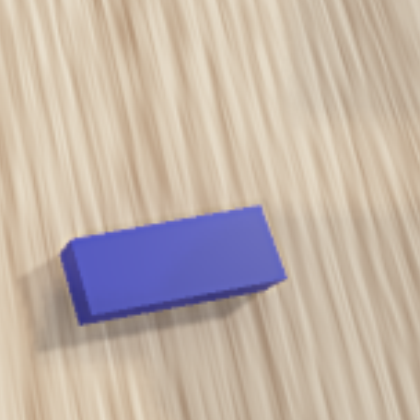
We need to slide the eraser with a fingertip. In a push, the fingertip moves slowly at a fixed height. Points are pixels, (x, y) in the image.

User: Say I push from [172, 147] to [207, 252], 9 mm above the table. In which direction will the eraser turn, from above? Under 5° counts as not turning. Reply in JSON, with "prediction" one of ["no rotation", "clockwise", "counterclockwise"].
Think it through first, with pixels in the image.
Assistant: In the image, it goes mostly down.
The center of mass is at [169, 265].
The push's line passes right of the center of mass.
Pushing down, right of the center of mass, turns it clockwise.
Answer: {"prediction": "clockwise"}
